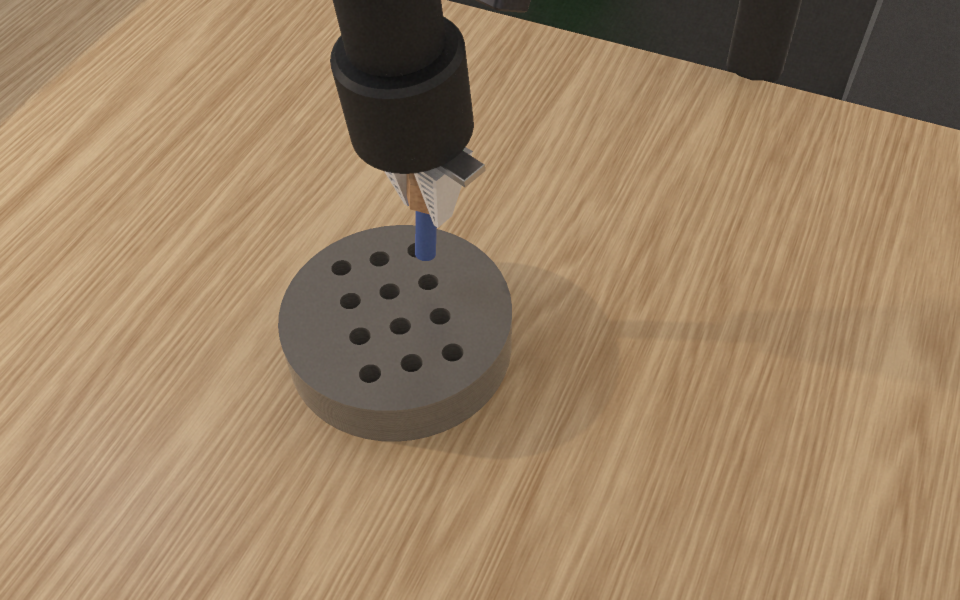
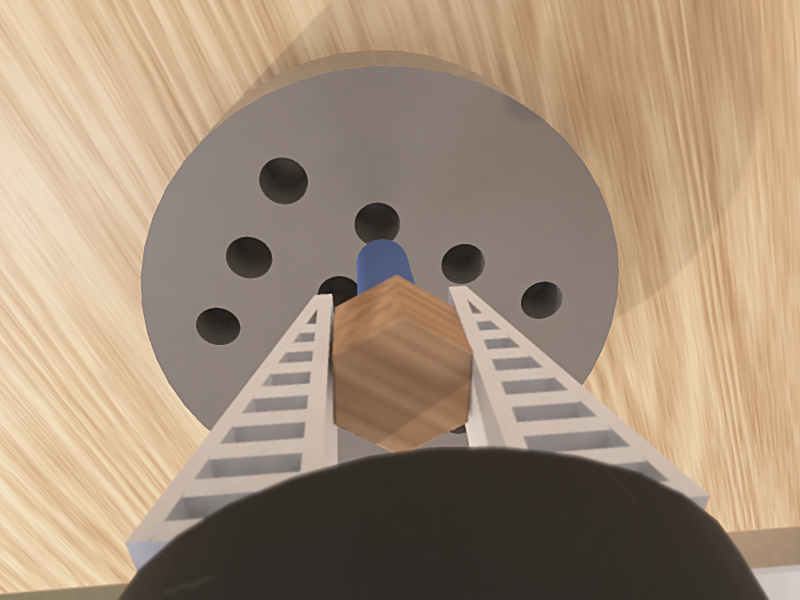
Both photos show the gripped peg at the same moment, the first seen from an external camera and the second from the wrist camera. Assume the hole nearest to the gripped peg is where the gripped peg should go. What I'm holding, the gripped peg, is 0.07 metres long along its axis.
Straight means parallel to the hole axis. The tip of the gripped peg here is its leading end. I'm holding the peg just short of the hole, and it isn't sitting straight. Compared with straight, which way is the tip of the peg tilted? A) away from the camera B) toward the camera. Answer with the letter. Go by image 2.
A
